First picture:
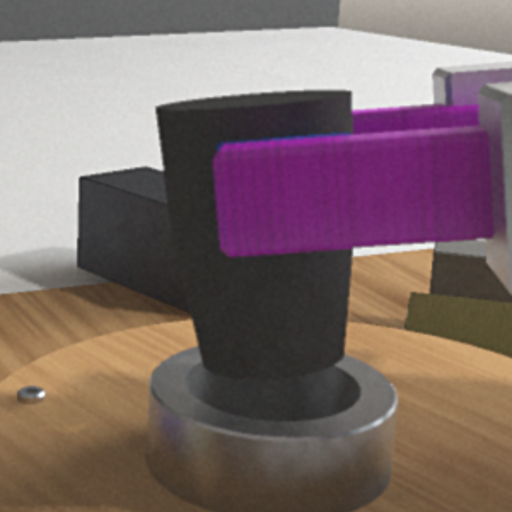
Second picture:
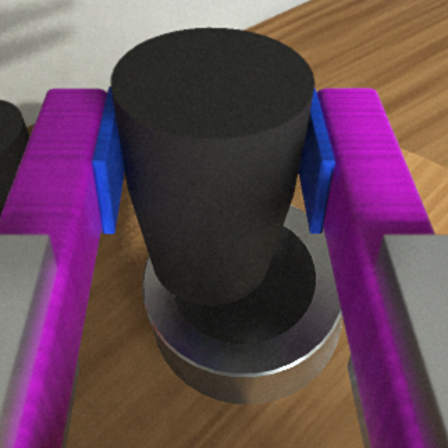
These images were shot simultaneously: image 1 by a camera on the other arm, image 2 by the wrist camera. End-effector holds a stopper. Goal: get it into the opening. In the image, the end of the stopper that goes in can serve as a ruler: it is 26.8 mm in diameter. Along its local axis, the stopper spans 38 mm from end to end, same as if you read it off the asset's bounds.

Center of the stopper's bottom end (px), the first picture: (273,357)
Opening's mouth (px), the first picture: (273,383)
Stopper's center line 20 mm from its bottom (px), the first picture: (262,224)
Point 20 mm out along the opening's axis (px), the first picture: (281,259)
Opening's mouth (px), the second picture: (242,274)
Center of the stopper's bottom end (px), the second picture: (210,255)
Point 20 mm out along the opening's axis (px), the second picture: (237,210)
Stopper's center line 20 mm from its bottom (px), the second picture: (211,173)
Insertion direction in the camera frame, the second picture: [0.09, 0.69, 0.72]
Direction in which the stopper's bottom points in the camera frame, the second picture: [0.00, 0.79, 0.62]
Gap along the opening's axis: 6.5 mm
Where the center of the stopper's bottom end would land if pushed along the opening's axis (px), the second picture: (213,274)
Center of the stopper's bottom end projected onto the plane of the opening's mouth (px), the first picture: (270,398)
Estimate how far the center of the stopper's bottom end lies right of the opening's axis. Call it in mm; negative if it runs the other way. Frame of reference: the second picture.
-5.5
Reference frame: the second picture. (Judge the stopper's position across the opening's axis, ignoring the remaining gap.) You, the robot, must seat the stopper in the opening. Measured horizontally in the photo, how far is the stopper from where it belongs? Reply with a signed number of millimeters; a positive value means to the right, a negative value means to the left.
-5.5 mm
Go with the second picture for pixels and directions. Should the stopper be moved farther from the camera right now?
No
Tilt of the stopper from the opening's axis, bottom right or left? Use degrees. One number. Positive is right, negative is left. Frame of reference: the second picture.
-5.9
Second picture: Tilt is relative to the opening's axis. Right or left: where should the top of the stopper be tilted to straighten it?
left
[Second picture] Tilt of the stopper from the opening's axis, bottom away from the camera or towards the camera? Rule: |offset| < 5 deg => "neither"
Towards
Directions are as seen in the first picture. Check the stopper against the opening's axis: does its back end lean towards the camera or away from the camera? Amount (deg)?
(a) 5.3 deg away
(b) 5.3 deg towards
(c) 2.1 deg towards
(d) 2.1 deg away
a
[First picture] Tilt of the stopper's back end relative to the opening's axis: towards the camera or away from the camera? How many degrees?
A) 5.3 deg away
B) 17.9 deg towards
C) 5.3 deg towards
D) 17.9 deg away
A
